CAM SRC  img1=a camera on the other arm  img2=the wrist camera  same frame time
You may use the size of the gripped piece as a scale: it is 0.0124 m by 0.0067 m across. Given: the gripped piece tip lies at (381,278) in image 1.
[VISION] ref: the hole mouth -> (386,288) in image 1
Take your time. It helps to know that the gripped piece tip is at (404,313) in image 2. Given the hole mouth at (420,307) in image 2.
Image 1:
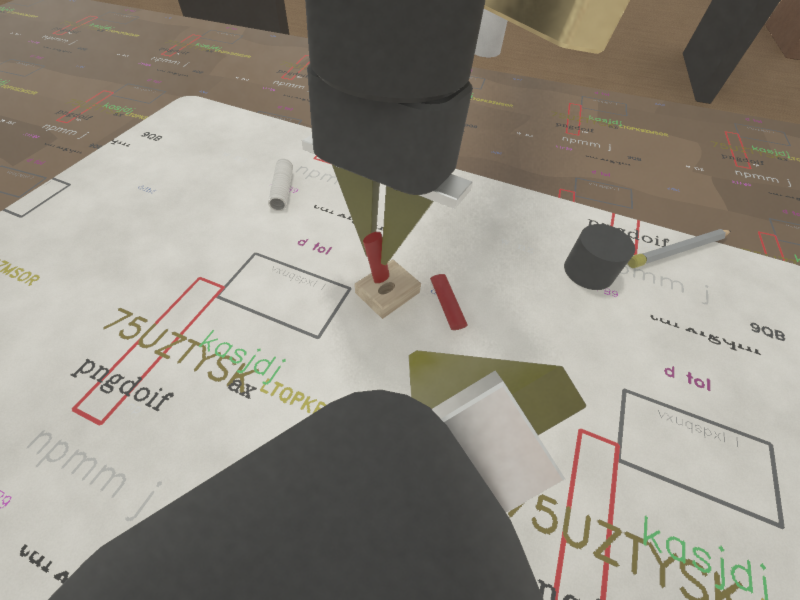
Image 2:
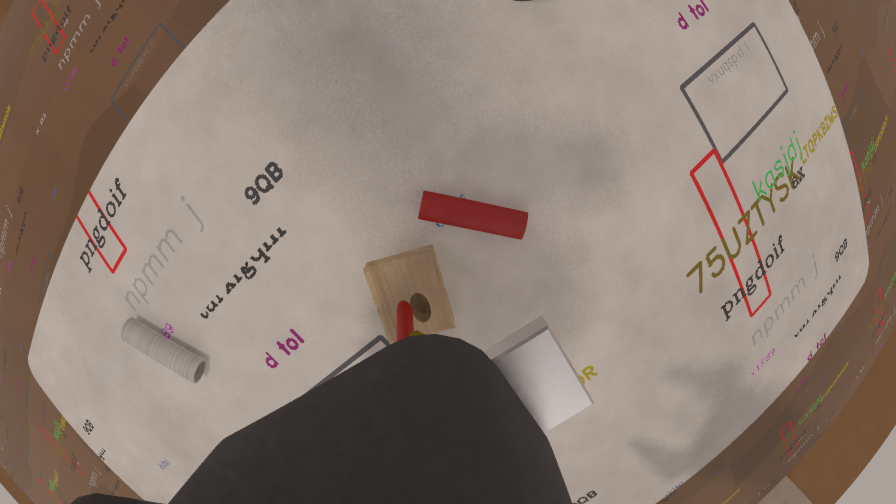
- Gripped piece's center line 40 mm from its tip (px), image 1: (373,243)
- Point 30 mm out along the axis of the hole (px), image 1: (387,258)
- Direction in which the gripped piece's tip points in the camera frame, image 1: [0.10, 0.48, 0.87]
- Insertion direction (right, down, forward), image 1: [-0.03, 0.59, 0.80]
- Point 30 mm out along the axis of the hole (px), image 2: (418,339)
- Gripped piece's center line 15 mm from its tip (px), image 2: (405,334)
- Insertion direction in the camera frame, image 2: [-0.05, -0.24, 0.97]
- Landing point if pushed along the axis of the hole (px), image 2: (405,309)
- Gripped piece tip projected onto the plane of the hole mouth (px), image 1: (381,282)

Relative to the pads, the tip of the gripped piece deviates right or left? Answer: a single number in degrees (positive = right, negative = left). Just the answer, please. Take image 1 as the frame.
2

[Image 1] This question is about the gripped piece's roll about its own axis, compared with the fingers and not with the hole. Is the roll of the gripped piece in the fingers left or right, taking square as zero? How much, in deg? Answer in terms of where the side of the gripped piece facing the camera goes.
Left, 28°

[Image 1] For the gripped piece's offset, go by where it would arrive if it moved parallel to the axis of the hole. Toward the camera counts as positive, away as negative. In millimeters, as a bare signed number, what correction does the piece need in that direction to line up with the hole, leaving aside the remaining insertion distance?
5.5

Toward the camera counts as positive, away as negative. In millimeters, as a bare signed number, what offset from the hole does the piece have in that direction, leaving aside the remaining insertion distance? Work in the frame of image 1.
-5.5

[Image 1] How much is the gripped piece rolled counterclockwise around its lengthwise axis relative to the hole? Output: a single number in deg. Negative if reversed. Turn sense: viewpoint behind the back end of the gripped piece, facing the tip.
-10

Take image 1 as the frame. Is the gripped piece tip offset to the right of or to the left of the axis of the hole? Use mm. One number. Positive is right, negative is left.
-3.4

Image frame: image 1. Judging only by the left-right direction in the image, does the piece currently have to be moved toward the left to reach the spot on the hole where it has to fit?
No

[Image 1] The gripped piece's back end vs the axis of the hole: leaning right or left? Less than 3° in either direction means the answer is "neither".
Left

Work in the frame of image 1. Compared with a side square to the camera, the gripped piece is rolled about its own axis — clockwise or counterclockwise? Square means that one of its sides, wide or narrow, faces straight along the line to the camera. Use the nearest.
Counterclockwise

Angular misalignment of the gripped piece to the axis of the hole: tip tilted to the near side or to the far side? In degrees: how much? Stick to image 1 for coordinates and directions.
Far side, 8°

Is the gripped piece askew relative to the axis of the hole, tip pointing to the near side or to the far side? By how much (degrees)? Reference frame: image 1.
Far side, 8°

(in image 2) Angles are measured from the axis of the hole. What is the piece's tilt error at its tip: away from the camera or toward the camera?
The tip is off by 10° toward the camera.

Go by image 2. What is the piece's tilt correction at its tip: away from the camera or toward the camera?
The tip needs 10° away from the camera.
